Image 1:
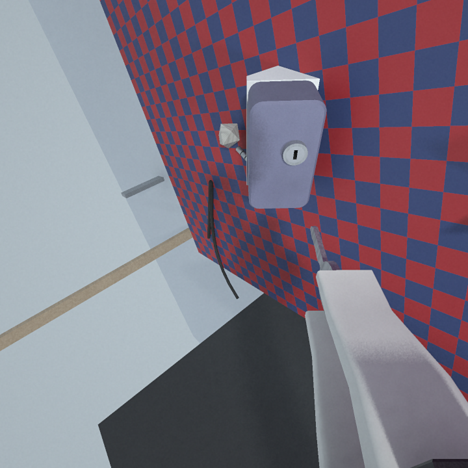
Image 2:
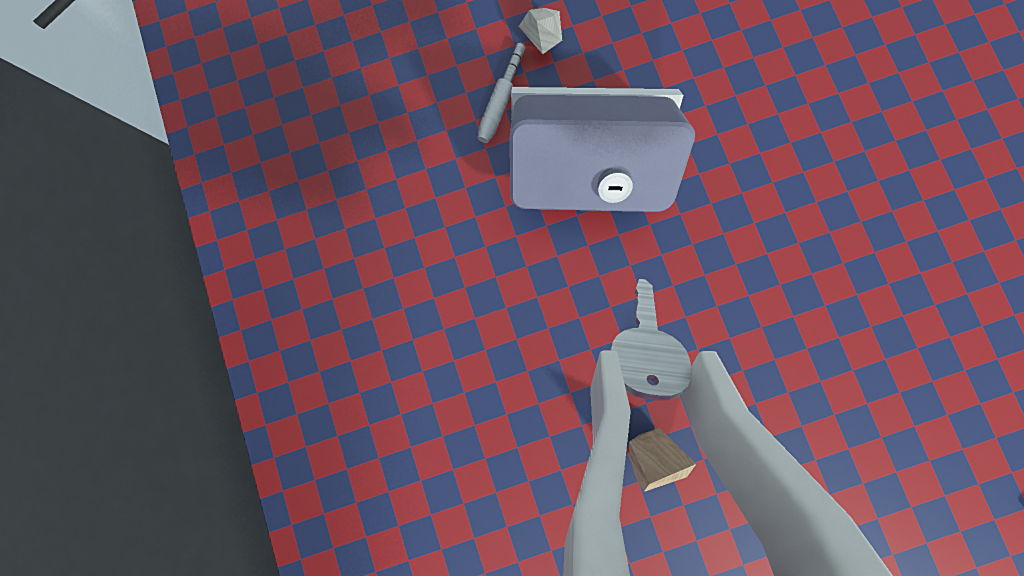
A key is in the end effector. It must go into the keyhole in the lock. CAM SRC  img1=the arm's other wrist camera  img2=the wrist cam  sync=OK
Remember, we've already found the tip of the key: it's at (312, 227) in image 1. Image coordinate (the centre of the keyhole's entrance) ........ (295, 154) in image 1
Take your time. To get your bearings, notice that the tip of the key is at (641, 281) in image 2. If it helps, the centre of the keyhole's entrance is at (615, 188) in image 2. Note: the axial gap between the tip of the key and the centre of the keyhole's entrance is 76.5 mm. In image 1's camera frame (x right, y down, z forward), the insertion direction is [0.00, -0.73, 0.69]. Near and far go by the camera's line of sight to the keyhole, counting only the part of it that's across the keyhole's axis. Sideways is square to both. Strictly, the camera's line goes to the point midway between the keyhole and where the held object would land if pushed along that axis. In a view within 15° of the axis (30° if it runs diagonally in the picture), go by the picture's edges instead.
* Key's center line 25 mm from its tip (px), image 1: (323, 264)
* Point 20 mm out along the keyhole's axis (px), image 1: (299, 170)
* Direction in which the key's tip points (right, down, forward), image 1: [-0.06, -0.79, 0.61]
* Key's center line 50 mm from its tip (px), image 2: (652, 390)
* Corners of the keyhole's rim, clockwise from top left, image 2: (608, 185), (623, 186), (622, 190), (607, 190)
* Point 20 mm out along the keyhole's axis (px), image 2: (620, 208)
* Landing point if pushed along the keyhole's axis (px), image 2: (615, 186)
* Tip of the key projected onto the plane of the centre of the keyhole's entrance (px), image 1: (294, 155)

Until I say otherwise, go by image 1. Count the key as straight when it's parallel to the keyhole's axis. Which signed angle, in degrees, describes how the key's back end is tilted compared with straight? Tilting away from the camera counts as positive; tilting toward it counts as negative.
+7°

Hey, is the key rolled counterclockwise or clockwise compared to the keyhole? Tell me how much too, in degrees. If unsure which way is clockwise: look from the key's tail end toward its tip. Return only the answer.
Clockwise, 1 degree

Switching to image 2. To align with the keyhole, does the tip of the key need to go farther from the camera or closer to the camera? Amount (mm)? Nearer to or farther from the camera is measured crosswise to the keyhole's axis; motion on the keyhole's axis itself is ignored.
Farther, 1 mm
